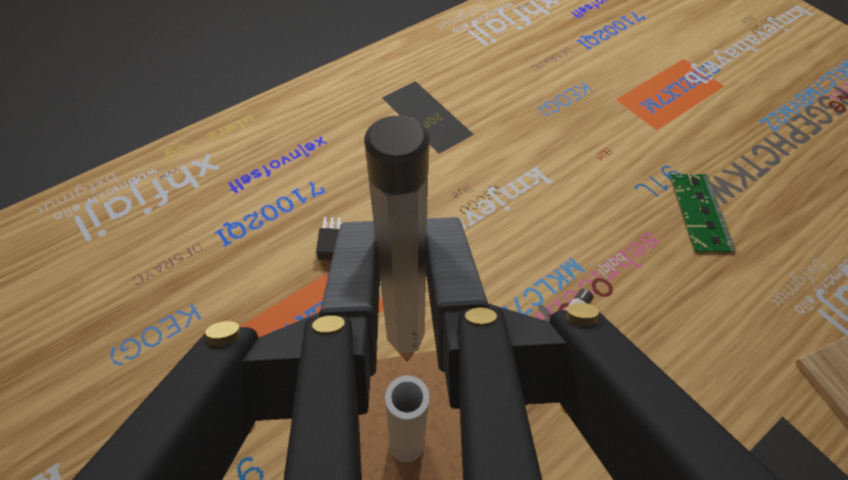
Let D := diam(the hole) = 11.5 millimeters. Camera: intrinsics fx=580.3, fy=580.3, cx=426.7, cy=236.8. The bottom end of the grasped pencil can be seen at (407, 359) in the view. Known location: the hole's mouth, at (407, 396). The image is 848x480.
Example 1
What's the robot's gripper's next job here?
It's lined up and straight, so guide it straight in.
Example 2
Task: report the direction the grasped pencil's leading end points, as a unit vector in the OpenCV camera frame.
[-0.01, 0.55, 0.84]
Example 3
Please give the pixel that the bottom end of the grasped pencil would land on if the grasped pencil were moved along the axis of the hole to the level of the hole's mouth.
(406, 397)
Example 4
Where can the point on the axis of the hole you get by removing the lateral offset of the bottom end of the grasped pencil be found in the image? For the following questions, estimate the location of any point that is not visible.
(407, 359)
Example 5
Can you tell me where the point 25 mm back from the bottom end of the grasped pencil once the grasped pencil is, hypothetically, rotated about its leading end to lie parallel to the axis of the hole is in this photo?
(407, 324)
